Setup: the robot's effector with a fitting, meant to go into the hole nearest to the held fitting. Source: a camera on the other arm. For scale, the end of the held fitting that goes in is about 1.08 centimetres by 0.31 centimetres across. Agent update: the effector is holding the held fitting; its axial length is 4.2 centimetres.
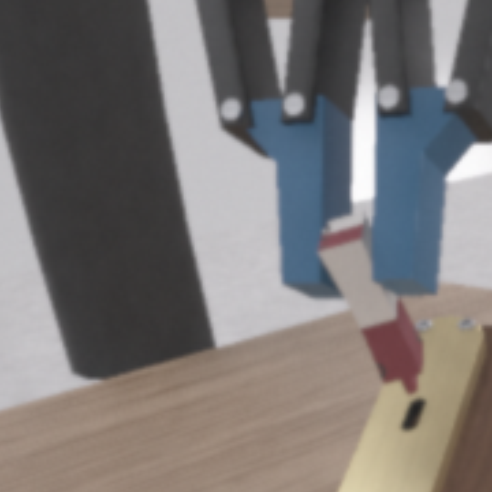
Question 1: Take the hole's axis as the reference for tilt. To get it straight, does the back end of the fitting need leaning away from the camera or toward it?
Toward the camera

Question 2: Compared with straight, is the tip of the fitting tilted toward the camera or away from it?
The tip is tilted 5° toward the camera.

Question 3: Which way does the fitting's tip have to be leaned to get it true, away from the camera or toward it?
Away

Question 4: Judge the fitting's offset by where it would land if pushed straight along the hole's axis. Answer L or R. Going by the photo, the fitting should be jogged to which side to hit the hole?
L

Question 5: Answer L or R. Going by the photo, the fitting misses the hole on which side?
R

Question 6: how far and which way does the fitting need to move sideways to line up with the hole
2.6 mm left

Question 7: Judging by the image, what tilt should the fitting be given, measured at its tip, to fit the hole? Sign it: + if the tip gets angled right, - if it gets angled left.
-5°

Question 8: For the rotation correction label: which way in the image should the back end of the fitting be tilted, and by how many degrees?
Right, 5°

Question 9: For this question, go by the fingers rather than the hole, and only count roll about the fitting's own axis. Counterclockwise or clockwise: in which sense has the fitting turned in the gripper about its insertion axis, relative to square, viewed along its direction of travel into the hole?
Counterclockwise

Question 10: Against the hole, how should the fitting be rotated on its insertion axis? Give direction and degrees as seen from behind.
Clockwise 15°

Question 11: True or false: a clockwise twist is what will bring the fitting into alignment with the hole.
True

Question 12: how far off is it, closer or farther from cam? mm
closer, 3.1 mm

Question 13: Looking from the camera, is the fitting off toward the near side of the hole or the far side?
Near side
